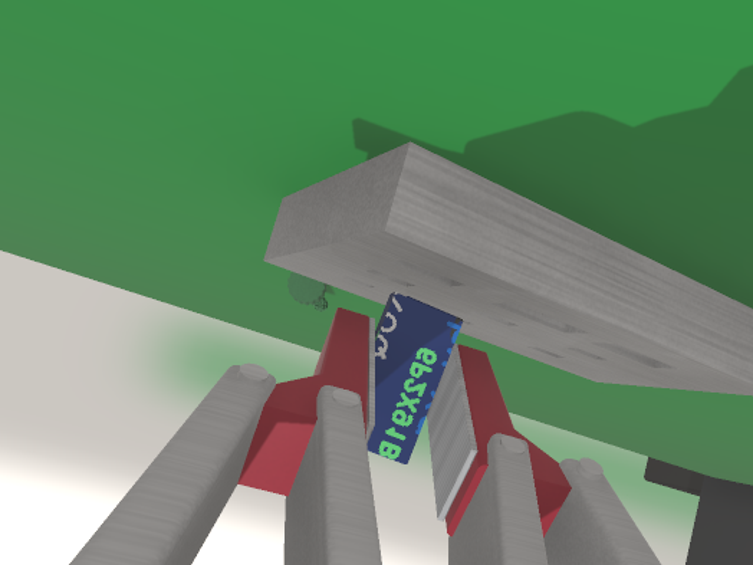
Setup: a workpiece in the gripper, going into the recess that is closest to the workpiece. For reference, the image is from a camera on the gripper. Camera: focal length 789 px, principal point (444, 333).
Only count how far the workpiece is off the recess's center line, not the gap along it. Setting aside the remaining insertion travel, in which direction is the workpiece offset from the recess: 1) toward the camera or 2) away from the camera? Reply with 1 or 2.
1
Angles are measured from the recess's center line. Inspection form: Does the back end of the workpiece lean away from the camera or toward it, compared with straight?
The back end leans 3° away from the camera.
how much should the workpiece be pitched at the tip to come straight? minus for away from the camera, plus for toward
-3°
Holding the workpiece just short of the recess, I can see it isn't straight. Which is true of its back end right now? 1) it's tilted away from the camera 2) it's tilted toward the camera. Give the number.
1
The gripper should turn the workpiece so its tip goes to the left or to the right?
So the tip goes to the left.
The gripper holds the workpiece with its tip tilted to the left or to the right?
The tip is tilted to the right.
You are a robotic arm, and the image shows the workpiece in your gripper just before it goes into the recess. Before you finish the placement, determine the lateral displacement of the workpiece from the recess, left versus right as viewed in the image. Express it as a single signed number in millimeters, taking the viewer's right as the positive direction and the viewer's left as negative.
+1.8 mm
